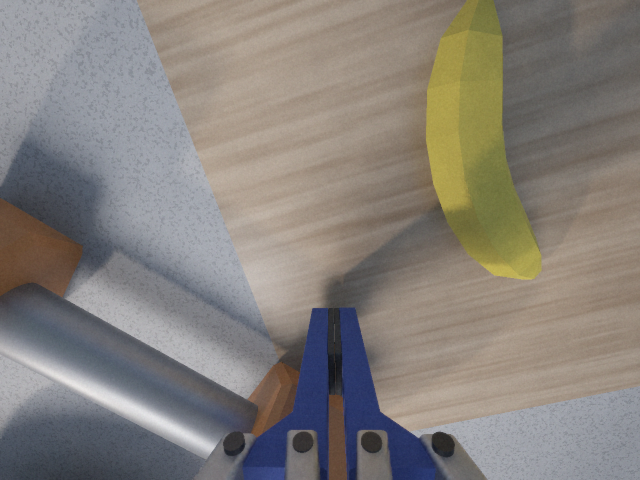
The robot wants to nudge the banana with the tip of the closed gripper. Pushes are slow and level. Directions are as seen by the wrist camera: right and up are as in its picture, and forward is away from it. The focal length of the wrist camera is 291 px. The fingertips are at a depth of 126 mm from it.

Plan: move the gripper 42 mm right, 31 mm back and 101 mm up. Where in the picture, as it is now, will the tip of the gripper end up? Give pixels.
(465, 44)

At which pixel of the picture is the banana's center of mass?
(479, 166)

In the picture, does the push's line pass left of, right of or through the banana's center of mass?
Left of it

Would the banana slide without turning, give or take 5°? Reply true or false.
false

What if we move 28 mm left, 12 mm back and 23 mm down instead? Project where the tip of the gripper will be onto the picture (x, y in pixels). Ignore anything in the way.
(263, 392)
